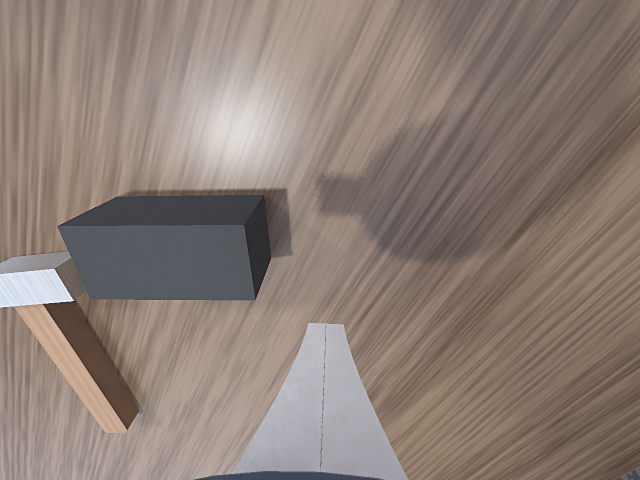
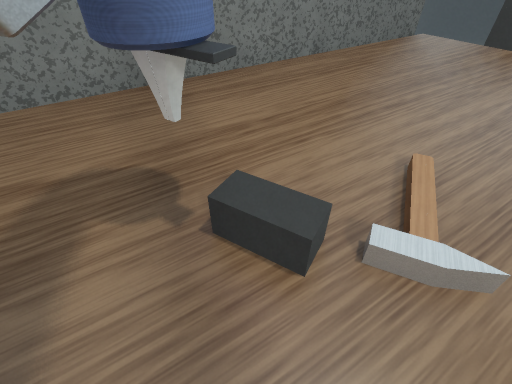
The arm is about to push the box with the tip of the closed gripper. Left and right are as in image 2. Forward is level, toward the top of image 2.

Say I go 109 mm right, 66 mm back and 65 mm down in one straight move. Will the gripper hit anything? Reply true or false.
true
